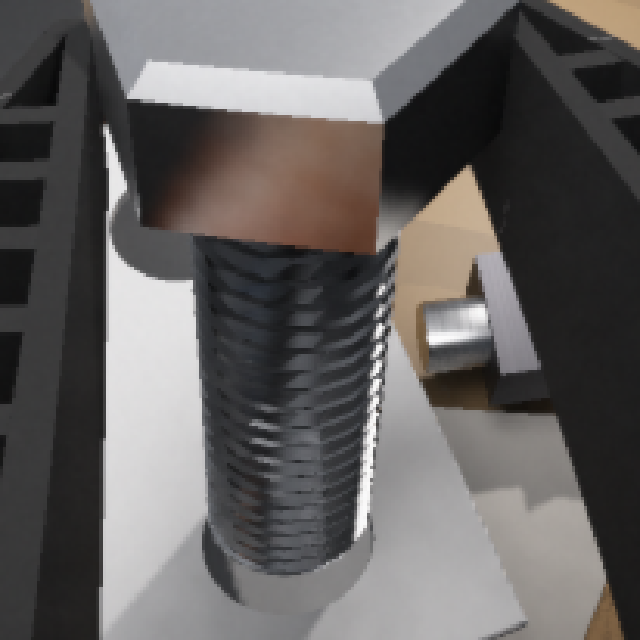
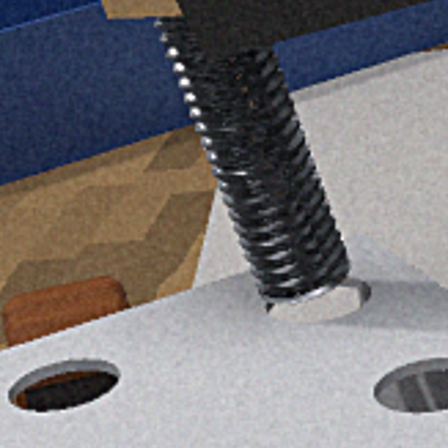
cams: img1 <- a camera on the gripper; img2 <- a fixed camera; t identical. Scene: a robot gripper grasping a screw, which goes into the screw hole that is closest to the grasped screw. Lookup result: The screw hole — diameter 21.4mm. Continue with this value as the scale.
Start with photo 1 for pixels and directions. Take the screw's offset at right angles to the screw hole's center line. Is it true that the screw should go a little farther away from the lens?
No
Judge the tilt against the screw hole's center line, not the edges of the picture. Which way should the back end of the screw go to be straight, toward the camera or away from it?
Toward the camera, by 9°.
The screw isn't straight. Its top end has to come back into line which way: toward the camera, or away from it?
toward
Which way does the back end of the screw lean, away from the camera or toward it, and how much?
Away from the camera, 9 degrees.
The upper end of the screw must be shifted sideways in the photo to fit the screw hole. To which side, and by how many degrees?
Right, 3°
